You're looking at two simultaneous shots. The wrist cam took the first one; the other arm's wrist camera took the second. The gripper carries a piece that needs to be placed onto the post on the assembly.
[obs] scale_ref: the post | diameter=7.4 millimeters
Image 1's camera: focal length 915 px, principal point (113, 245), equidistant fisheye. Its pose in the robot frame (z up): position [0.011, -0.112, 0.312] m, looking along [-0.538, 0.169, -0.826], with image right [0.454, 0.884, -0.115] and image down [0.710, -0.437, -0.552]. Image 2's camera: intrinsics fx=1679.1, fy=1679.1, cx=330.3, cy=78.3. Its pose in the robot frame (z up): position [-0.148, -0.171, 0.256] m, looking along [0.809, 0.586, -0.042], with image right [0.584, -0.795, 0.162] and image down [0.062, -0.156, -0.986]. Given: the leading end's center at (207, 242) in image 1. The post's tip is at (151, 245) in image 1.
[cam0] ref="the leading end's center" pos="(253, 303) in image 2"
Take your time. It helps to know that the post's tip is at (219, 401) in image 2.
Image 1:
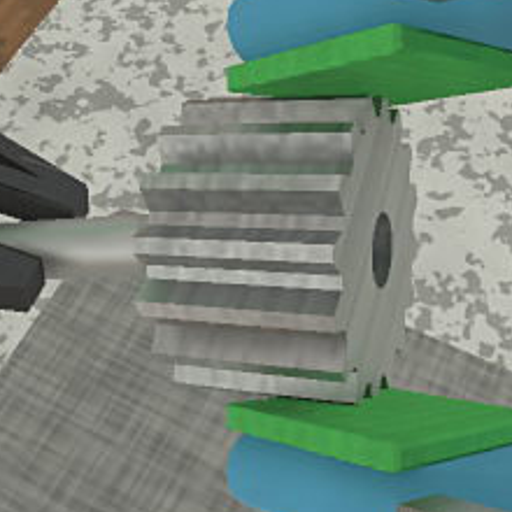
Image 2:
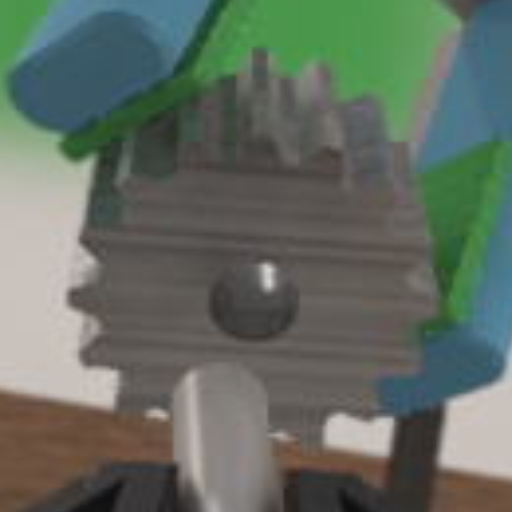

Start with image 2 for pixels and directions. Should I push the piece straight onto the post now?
No. Swing the piece's tail end 3° to the left and 3° toward the viewer, pivoting on its leading end. Shift the piece 4 mm to the left and 3 mm away from the viewer. Then slide it straight on.
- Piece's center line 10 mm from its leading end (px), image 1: (294, 246)
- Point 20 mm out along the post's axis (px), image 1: (314, 238)
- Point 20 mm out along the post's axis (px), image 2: (209, 269)
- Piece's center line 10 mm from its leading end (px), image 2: (253, 247)
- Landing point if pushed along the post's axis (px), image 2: (261, 368)
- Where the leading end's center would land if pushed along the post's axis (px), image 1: (131, 246)
